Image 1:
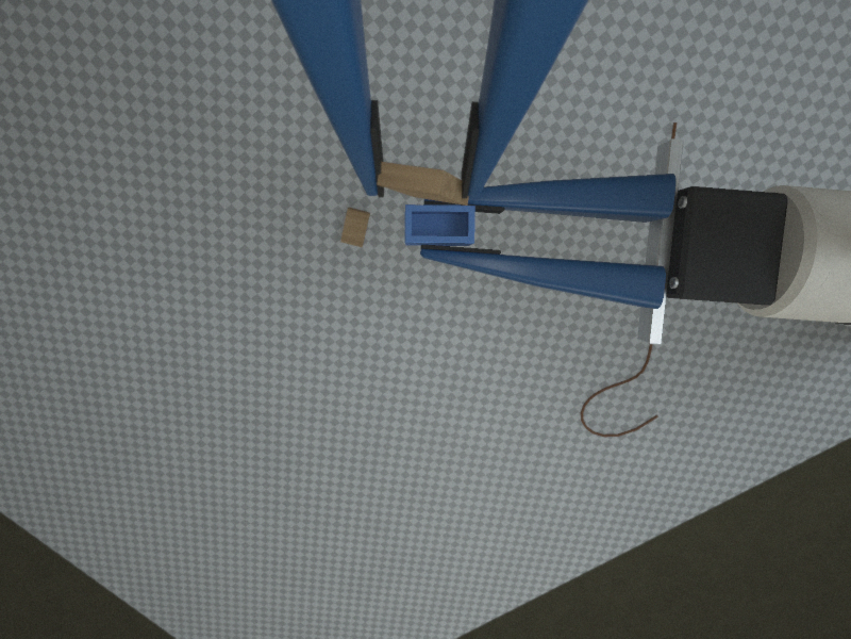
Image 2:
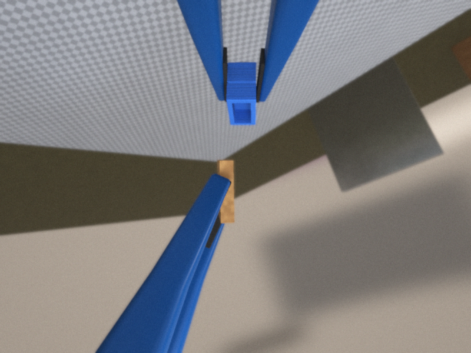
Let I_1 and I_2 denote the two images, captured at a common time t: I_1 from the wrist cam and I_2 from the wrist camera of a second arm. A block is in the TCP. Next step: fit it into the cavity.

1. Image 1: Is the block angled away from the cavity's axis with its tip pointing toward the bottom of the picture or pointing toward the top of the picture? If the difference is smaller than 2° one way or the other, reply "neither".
neither
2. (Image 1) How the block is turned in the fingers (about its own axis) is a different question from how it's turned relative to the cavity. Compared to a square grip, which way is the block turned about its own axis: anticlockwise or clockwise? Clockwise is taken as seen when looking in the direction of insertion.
Clockwise
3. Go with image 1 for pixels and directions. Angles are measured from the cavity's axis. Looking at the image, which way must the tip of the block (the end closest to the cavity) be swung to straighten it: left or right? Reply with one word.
left
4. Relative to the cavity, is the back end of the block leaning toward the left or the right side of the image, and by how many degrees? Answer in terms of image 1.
Toward the left side, 21 degrees
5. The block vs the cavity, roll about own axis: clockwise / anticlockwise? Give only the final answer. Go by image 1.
Clockwise
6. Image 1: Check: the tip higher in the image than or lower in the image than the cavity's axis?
Higher
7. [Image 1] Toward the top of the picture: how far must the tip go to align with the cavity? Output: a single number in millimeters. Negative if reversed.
-9
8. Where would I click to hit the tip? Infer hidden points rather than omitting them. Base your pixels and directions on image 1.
(442, 191)
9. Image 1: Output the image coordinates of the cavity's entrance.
(439, 223)
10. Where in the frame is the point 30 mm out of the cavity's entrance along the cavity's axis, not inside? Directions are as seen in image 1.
(443, 215)
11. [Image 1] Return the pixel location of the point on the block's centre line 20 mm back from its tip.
(422, 183)
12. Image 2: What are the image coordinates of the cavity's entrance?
(242, 113)
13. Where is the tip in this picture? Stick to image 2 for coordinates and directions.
(224, 160)
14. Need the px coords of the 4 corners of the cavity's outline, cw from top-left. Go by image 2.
(231, 103), (250, 102), (251, 123), (234, 123)
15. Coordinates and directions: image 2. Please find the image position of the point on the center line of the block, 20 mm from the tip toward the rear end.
(225, 196)
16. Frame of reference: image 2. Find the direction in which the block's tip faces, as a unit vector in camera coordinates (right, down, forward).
[-0.02, -1.00, -0.08]
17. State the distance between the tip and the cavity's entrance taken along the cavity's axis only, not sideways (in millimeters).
27
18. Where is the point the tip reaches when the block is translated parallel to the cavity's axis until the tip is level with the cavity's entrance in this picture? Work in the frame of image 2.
(226, 114)
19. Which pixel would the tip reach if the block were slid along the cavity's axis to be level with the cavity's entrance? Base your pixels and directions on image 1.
(438, 201)
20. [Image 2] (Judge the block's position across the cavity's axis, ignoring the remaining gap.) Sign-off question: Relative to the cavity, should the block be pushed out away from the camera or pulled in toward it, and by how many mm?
In toward the camera, 1 mm
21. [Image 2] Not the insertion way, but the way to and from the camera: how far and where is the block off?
1 mm too far from the camera
